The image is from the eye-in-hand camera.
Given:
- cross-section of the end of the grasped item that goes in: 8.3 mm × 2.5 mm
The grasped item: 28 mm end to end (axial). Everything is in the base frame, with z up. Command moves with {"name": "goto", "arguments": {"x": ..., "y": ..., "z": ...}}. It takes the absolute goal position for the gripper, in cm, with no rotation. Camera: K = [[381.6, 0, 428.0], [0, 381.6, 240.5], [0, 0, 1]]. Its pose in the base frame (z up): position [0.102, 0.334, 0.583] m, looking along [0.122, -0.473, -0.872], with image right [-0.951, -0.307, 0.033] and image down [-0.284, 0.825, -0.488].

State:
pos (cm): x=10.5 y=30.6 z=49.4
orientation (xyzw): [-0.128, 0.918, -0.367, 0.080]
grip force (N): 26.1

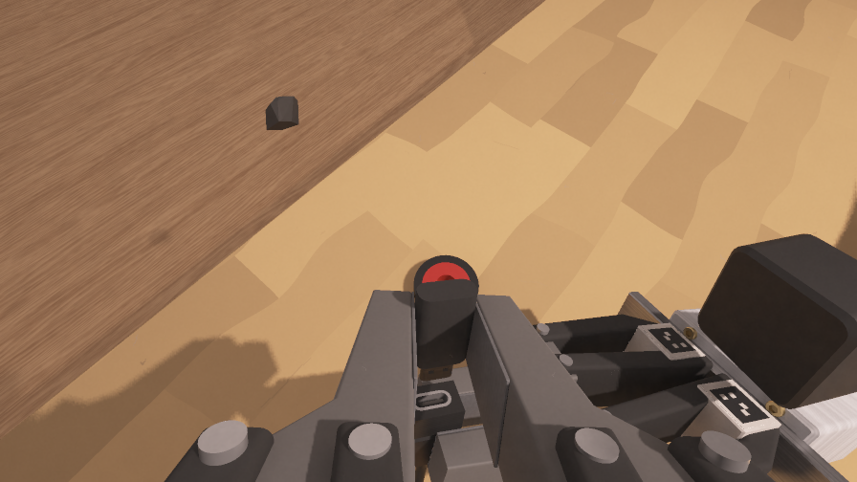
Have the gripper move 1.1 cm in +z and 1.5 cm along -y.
{"name": "goto", "arguments": {"x": 10.5, "y": 29.1, "z": 50.5}}
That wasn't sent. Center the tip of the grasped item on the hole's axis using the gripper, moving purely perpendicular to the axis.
{"name": "goto", "arguments": {"x": 10.5, "y": 30.6, "z": 49.4}}
